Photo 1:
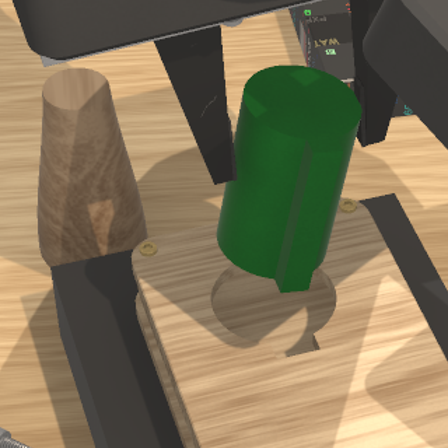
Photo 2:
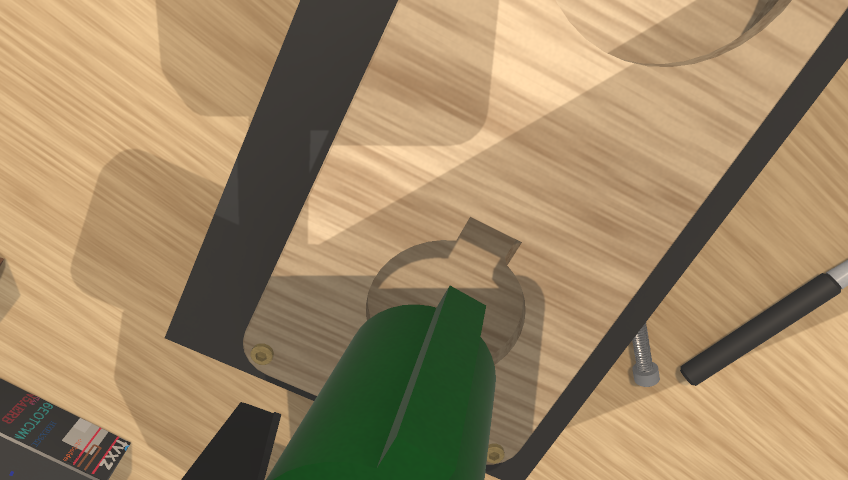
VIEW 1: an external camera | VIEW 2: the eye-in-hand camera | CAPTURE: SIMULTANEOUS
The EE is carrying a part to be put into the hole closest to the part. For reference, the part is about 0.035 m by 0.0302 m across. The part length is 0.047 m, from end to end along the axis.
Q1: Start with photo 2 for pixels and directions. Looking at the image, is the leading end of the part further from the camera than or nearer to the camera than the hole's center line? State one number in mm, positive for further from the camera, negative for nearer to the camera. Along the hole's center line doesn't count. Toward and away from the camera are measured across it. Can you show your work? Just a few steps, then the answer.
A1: Photo 2: leading end at (419, 374), hole at (445, 313)
Photo 1: leading end at (271, 240), hole at (273, 297)
Let g be the gap along the axis, d the offset away from photo 2's camera, and s the offset to the right in photo 2
s ≈ -5.0 mm
In photo 2 it looks 12.0 mm out along the axis: 0.5 g + 0.87 d + 0.03 s = 12.0
In photo 1 it looks 15.3 mm out along the axis: 0.7 g + 0.52 d - 0.5 s = 15.3
Solving: g = 13.8 mm, d = 6.0 mm
So: 6.0

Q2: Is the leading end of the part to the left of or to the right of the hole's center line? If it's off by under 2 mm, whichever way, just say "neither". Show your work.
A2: Leading end at (419, 374), hole at (445, 313)
Gap along the axis ≈ 14.0 mm
Pushed straight in, it lands at (421, 336)
Its miss has a component of 23.1 px to the left
Scale that way ≈ 4.6 px/mm
Offset = 23.1 / 4.6 = 5.0 mm
So: Left

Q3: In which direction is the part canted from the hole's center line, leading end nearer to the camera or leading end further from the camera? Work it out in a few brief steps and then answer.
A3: Leading end at (419, 374)
20 mm back along its center line: (398, 434)
If it were straight, that would be at (416, 444)
The difference has a component of 8.4 px nearer to the camera
At about 4.69 px/mm, that's 8.4 / 4.69 = 1.8 mm
Its back end leans asin(1.8 / 20) = 5° that way, so its leading end points further from the camera
So: Further

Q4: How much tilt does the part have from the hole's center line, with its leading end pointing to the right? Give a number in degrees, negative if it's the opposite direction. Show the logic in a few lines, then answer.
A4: Leading end at (419, 374)
20 mm back along its center line: (398, 434)
If it were straight, that would be at (416, 444)
The difference has a component of 17.3 px to the left
At about 5.92 px/mm, that's 17.3 / 5.92 = 2.9 mm
Its back end leans asin(2.9 / 20) = 8° that way, so its leading end points to the right
So: 8
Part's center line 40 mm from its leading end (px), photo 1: (297, 124)
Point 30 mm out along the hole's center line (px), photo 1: (273, 217)
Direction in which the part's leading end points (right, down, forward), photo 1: [-0.19, 0.69, 0.70]
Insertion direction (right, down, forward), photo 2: [0.03, -0.39, 0.92]
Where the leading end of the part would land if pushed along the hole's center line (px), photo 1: (271, 277)

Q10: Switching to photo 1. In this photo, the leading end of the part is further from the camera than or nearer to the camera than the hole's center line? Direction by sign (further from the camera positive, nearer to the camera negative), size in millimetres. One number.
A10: 7.8
